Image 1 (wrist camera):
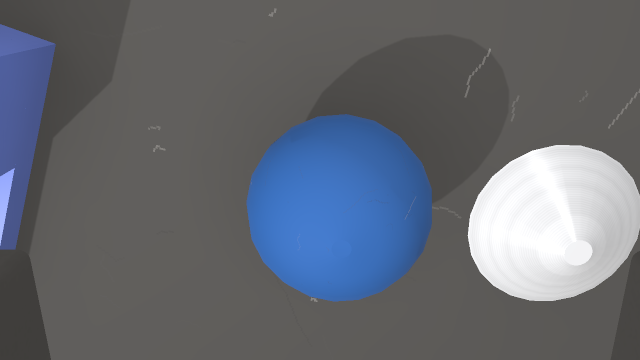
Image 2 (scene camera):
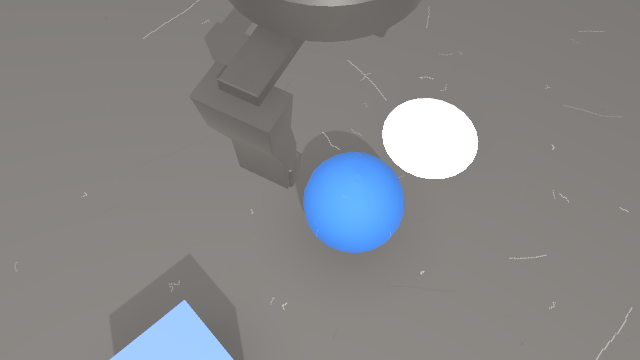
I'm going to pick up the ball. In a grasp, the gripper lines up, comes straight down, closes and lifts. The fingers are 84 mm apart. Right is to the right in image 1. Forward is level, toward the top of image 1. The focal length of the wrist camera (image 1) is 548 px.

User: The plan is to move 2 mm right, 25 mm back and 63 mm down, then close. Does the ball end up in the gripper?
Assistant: No.

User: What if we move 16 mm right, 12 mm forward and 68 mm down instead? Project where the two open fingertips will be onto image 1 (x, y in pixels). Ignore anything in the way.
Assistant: (227, 132) and (554, 131)

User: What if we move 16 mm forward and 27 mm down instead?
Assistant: (102, 171) and (557, 170)

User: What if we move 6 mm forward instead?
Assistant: (39, 294) and (622, 295)

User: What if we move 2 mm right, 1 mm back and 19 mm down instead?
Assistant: (109, 275) and (574, 275)
